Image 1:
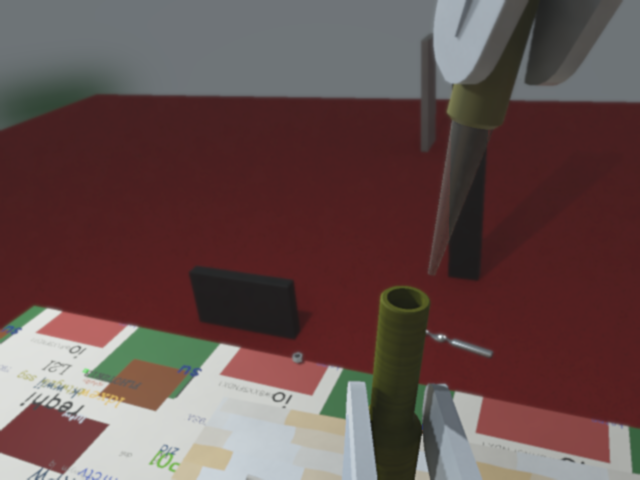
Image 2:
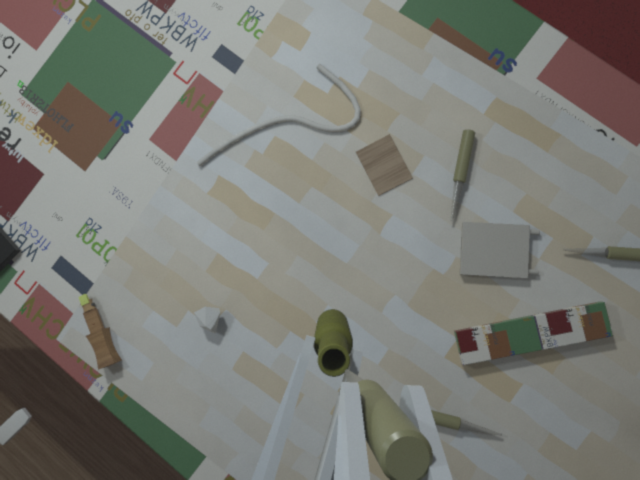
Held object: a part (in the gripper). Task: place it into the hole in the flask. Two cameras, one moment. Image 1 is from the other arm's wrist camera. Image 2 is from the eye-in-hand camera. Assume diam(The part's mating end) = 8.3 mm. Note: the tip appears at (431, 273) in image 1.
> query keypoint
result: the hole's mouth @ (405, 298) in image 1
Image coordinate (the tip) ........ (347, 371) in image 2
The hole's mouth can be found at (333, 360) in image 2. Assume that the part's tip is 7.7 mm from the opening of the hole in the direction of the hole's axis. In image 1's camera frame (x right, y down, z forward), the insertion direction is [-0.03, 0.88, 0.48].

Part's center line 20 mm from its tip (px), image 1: (453, 193)
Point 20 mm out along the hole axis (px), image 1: (414, 222)
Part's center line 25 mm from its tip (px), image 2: (359, 389)
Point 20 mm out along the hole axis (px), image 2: (334, 371)
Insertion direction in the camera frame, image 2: [0.02, 0.03, 1.00]
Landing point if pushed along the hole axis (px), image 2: (346, 367)
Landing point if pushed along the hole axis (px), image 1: (427, 301)
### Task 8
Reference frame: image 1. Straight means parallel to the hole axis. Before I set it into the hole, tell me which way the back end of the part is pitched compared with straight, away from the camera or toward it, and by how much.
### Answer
Away from the camera by 3°
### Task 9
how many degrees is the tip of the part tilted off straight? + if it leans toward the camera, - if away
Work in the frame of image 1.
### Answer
+3°
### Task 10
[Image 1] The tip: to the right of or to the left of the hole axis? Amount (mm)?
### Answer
5.2 mm right
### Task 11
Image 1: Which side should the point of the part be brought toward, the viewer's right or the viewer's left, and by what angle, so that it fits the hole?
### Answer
The viewer's right, 6°
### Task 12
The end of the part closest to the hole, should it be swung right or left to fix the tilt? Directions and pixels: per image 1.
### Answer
It should be swung right.
